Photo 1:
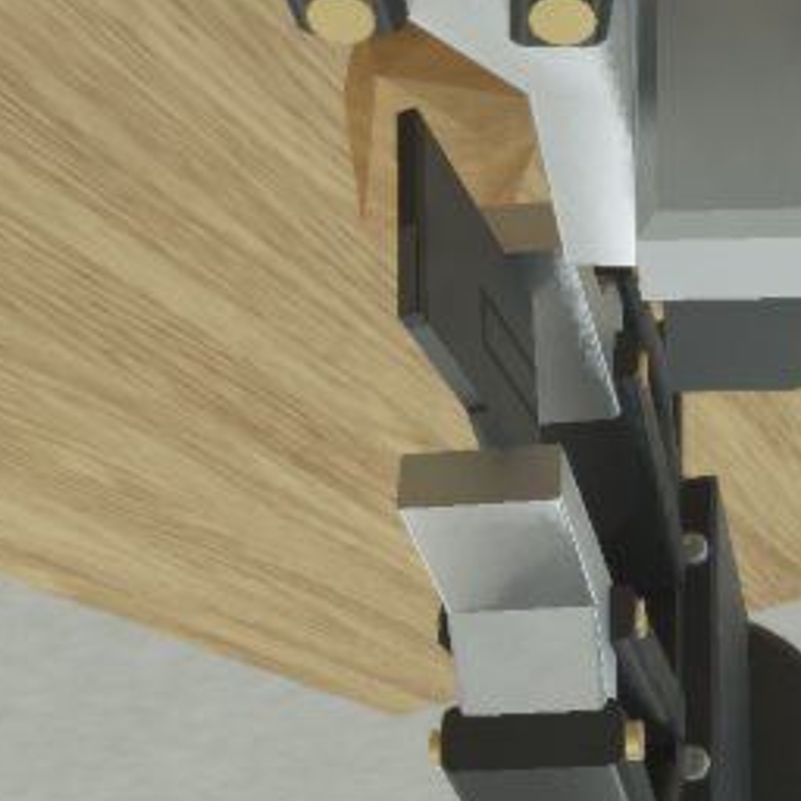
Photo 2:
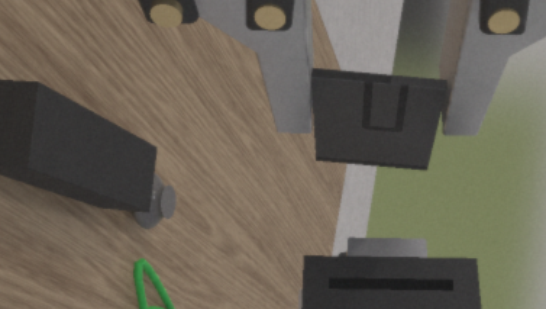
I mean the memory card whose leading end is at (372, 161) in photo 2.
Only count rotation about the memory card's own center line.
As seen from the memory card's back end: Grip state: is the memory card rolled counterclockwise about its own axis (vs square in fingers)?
No

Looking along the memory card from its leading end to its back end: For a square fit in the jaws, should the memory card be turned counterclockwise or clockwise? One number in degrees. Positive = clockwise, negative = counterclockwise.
5

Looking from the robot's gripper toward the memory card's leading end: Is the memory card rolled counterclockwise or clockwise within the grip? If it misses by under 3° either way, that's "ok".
Clockwise

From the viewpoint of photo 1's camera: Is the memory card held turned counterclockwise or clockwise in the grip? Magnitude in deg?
Counterclockwise, 5°

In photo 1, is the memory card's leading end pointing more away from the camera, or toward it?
Toward
